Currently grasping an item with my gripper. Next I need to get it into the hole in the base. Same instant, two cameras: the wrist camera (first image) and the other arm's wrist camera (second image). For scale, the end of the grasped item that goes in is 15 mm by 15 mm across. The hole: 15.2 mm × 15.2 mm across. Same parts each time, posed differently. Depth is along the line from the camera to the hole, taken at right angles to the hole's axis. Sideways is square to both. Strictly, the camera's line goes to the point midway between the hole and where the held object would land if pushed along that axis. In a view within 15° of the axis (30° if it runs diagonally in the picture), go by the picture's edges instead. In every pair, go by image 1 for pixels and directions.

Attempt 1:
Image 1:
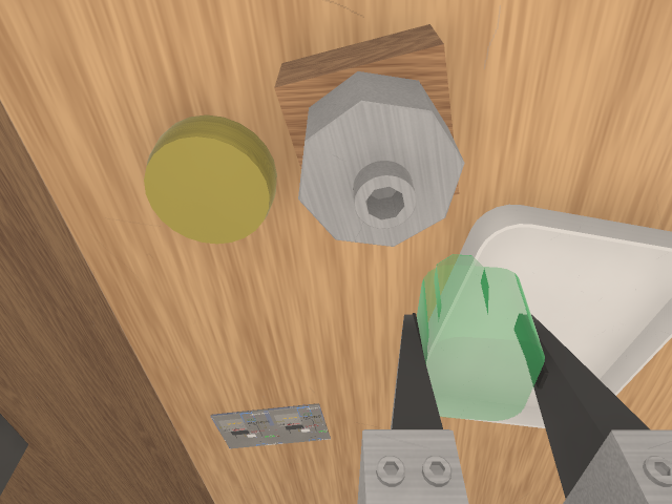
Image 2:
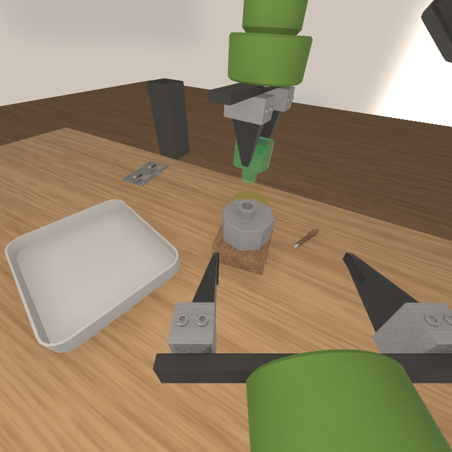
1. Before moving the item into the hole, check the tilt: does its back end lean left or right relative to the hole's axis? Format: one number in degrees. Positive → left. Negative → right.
5

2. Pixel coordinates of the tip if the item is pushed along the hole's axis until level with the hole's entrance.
[433, 193]

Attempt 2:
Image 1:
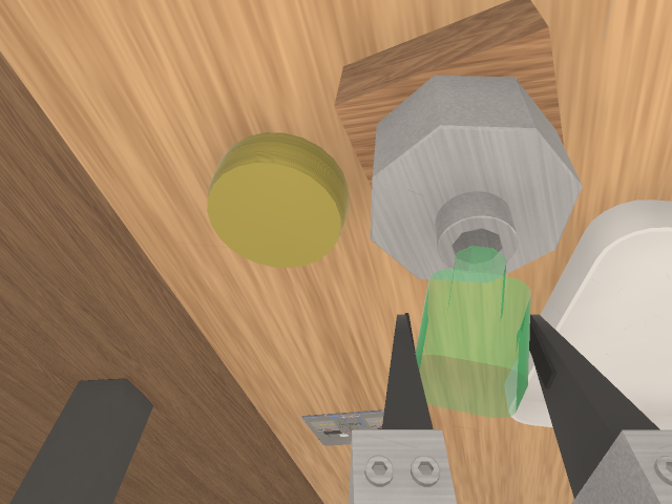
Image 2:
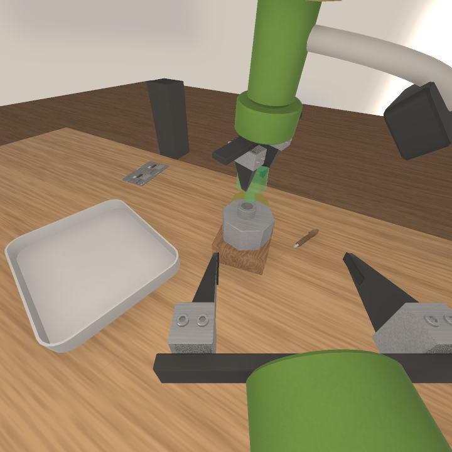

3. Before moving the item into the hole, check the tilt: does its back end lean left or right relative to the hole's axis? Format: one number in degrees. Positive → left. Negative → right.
12

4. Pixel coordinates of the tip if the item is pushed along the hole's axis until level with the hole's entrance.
[476, 240]

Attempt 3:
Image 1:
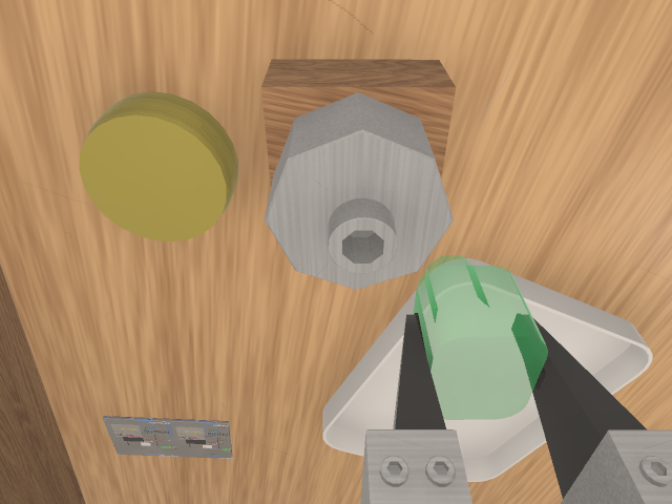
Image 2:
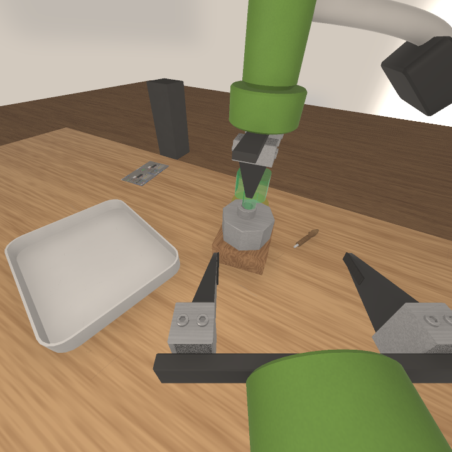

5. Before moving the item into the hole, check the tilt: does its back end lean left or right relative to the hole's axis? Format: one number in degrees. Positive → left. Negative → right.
-1

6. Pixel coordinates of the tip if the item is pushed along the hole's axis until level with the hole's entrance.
[437, 234]

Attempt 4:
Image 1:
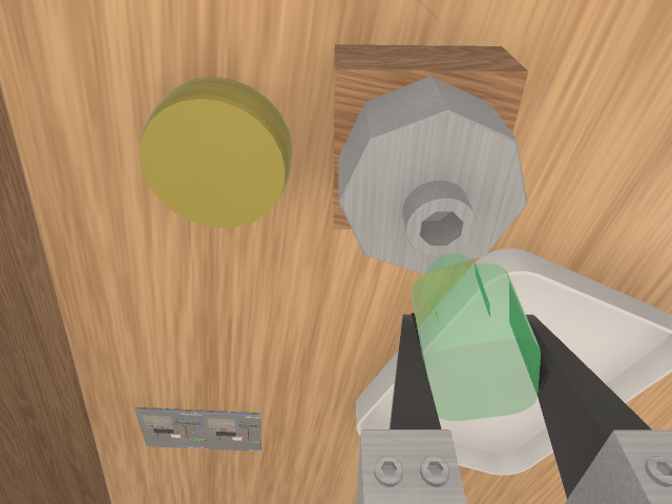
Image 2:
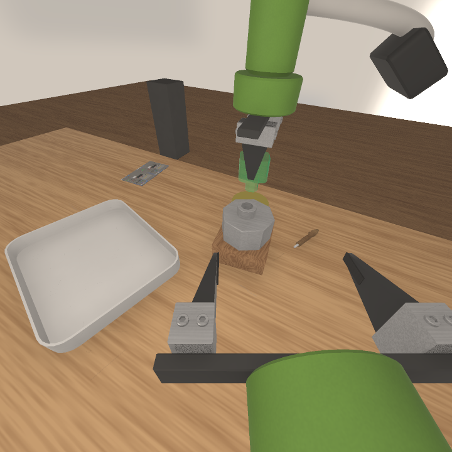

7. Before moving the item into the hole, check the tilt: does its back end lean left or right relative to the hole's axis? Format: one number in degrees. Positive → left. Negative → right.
1

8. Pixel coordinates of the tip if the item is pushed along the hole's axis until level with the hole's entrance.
[437, 225]
